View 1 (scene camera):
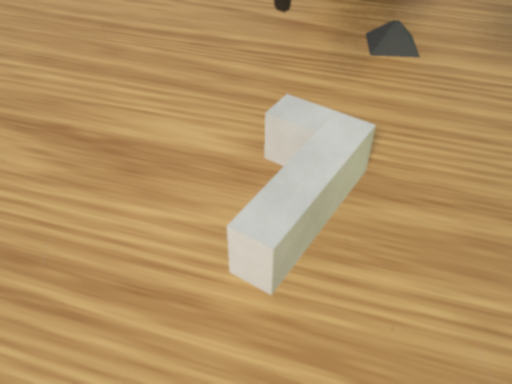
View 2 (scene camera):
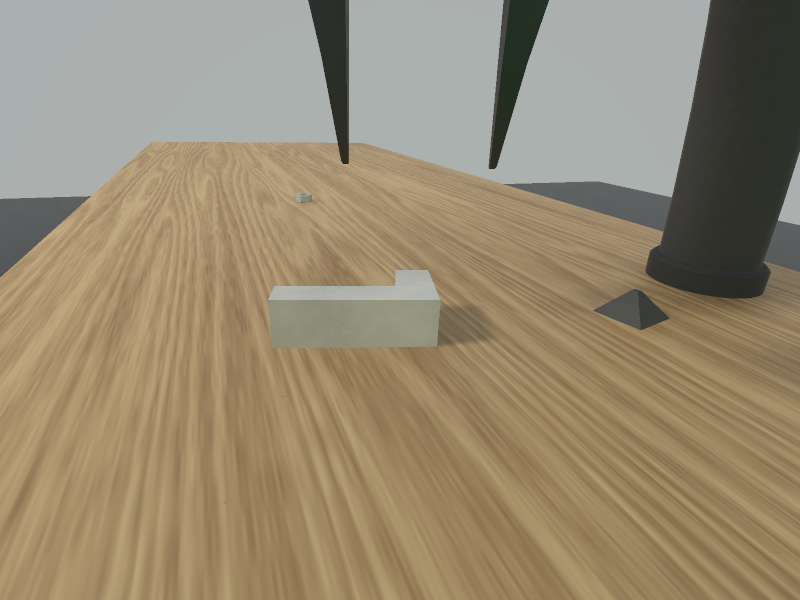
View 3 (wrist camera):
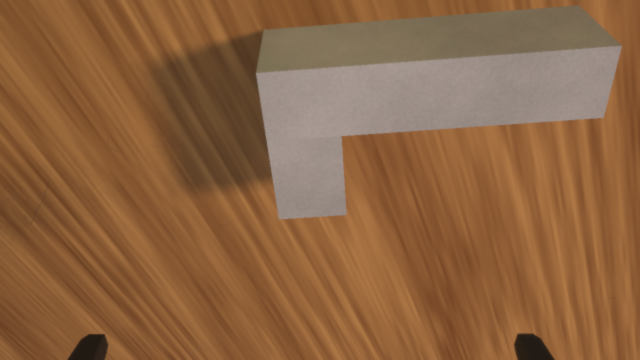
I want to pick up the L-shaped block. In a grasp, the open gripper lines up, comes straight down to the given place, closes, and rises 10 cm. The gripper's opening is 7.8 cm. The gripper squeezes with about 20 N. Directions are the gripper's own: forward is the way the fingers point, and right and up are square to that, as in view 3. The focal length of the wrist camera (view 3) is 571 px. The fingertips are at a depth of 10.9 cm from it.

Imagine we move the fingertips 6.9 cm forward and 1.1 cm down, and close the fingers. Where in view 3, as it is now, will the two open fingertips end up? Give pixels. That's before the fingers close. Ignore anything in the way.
(180, 172) and (440, 173)

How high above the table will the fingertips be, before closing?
3.2 cm

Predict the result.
The fingers miss it, and close on air.

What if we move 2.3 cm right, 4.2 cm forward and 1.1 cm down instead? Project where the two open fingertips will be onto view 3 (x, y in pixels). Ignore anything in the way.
(249, 234) and (547, 235)

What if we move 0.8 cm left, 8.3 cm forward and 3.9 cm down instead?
(175, 213) and (399, 213)

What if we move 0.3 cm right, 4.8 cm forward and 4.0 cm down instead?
(191, 293) and (451, 293)

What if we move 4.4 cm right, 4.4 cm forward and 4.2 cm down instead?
(329, 307) and (591, 307)
